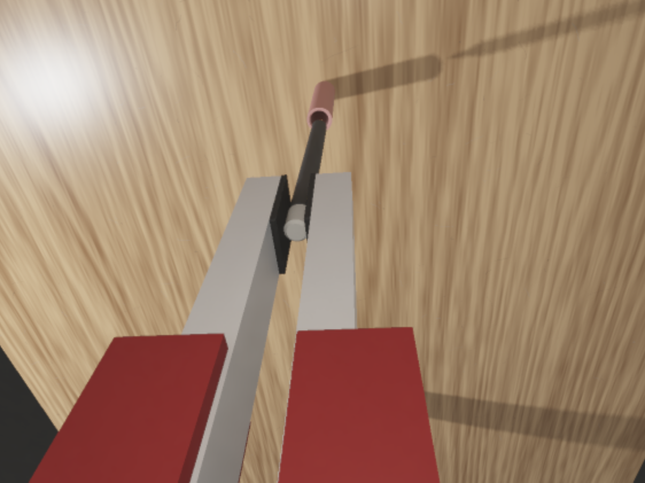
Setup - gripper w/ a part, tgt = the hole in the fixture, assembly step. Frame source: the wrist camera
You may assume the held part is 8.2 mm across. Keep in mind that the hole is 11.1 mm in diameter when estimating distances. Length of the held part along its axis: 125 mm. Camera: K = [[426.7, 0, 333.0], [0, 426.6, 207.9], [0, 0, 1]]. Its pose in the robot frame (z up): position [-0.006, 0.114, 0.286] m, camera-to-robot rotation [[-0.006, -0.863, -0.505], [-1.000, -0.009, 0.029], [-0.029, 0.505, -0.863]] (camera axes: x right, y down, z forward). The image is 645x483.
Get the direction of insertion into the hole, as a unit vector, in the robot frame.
[0.00, 0.00, -1.00]
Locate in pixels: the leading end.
x=321, y=119
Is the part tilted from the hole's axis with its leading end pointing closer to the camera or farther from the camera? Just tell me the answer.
farther
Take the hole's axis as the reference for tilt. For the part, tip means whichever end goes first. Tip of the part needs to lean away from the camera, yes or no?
No
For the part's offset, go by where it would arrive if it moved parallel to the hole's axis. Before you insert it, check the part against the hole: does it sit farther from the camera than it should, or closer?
Closer
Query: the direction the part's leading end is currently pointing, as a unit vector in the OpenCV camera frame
[0.04, -0.47, 0.88]
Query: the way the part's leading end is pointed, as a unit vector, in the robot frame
[-0.04, -0.01, -1.00]
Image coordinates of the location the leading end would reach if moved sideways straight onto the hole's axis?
x=318, y=124
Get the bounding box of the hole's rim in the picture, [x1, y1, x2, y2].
[310, 111, 328, 128]
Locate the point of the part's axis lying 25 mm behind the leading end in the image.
x=318, y=132
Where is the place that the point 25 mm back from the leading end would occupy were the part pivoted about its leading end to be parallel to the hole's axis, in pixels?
x=318, y=134
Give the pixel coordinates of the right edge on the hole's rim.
x=328, y=121
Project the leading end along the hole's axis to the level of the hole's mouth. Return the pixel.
x=321, y=114
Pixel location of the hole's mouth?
x=319, y=120
